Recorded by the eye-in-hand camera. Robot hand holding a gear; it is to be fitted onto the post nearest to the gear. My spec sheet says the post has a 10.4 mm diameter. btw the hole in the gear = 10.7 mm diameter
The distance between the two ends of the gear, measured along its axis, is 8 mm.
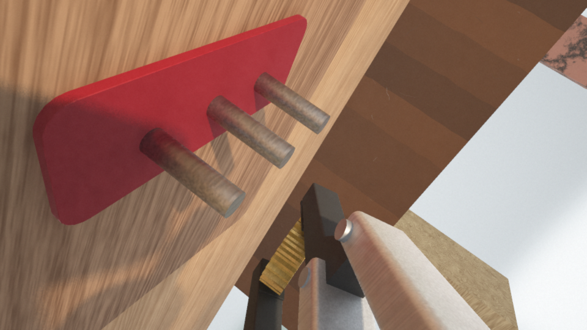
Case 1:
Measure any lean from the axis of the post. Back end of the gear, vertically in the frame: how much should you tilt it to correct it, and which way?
2°, down

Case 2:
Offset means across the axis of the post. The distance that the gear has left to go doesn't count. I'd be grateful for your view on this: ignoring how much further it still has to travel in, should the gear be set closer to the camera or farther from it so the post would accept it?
closer

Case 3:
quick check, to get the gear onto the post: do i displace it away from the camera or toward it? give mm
toward the camera, 5.7 mm
